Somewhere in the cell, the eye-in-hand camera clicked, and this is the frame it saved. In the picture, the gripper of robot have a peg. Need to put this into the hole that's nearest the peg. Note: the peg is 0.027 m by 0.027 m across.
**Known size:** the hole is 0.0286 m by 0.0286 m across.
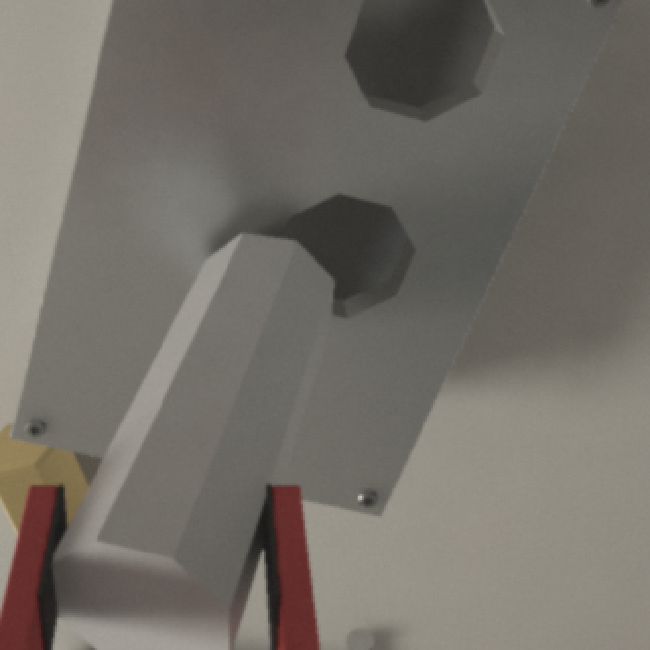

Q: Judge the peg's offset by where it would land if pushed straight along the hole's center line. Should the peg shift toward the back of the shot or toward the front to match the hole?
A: Toward the front
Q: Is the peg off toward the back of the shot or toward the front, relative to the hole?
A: Toward the back
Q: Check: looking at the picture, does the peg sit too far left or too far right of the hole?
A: Too far left
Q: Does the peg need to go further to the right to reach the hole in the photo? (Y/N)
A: Y
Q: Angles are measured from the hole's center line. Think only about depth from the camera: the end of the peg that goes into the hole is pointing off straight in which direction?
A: Toward the camera
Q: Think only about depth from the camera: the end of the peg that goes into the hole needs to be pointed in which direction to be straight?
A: Away from the camera
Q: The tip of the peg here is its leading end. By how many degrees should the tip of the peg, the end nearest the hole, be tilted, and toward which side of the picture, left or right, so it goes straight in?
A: 17° to the left
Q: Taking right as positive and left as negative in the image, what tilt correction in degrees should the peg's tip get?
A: -17°
